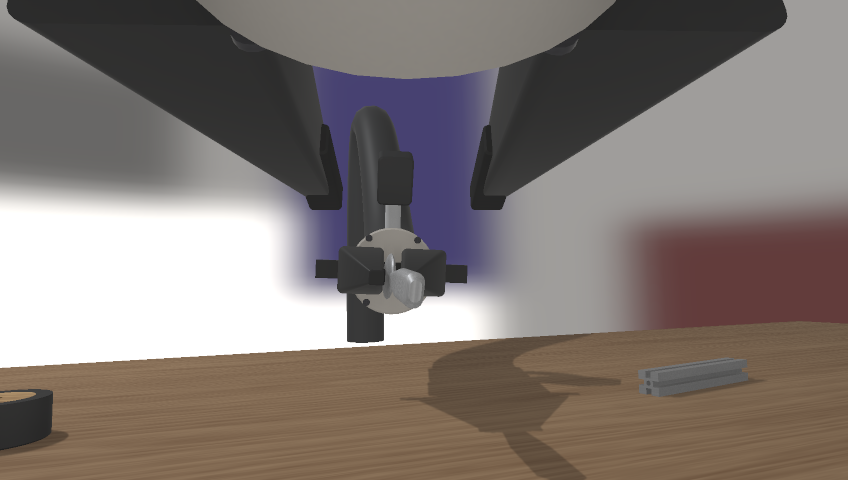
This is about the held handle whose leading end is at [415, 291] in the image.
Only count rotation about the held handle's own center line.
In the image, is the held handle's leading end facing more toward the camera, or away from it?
Toward
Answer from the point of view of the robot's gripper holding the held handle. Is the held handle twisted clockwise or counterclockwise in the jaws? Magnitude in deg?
Counterclockwise, 4°
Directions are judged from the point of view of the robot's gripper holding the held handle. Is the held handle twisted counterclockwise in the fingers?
Yes
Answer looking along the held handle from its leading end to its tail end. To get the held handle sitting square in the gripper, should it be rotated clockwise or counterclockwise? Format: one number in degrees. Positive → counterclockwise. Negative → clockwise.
4
